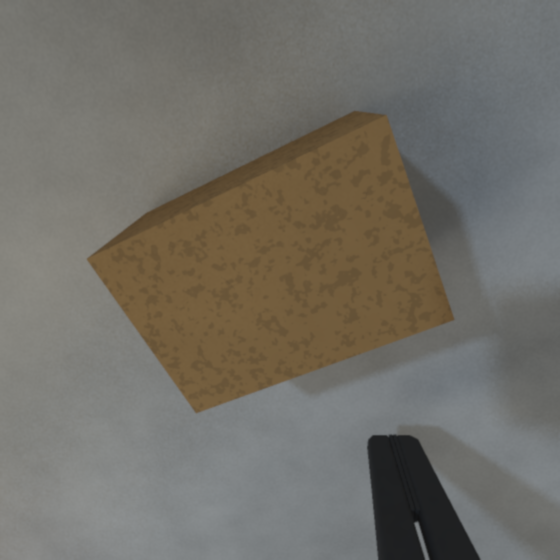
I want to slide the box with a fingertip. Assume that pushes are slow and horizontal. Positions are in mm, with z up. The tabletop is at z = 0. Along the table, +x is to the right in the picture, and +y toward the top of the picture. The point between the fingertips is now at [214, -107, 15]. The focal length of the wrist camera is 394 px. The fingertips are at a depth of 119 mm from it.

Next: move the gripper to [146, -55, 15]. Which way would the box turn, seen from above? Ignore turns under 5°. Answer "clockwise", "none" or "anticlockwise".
clockwise
